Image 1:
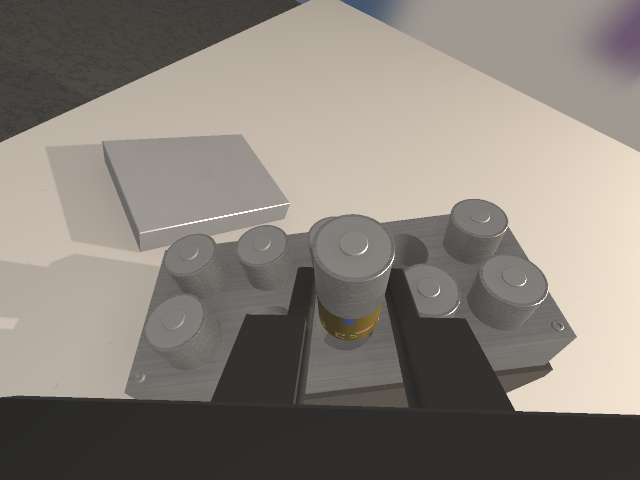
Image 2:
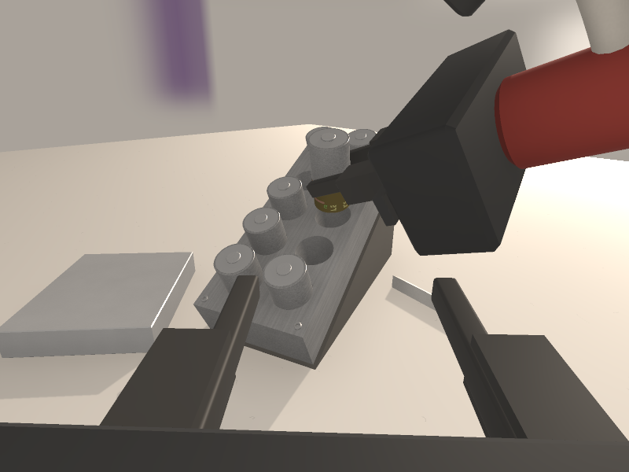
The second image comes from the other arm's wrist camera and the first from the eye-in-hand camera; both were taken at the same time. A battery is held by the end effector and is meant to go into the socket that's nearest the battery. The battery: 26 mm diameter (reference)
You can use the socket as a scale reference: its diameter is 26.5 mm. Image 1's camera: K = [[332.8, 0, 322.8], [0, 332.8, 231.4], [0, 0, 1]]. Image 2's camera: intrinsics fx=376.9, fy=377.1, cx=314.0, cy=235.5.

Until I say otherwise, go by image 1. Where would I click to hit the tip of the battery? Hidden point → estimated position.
(348,311)
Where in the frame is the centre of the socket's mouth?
(345,322)
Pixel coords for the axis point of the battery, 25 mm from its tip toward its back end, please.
(350,283)
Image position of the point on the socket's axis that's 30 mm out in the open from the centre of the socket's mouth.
(342,287)
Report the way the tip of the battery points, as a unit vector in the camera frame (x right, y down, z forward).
[0.03, 0.61, 0.79]
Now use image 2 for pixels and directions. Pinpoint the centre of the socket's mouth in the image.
(332,215)
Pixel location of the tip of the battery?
(332,201)
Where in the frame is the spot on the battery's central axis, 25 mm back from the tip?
(330,171)
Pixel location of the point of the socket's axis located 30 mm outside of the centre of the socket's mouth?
(326,182)
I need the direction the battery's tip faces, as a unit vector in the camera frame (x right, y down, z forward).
[0.09, 0.72, 0.69]
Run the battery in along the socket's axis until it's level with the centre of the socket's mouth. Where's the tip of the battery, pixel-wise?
(334,213)
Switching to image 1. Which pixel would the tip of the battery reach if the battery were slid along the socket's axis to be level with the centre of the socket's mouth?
(349,323)
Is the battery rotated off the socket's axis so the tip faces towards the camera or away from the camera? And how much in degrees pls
4 degrees away
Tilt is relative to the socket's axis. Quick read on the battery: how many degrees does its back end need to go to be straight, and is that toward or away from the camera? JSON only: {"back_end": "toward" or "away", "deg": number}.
{"back_end": "away", "deg": 4}
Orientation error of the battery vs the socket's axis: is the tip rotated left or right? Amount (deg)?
3 degrees left
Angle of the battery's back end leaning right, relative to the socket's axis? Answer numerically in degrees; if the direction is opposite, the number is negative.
3
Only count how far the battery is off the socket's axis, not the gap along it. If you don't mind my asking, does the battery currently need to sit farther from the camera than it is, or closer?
farther
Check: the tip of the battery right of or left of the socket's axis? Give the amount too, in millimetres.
2 mm right
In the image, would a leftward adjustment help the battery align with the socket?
Yes
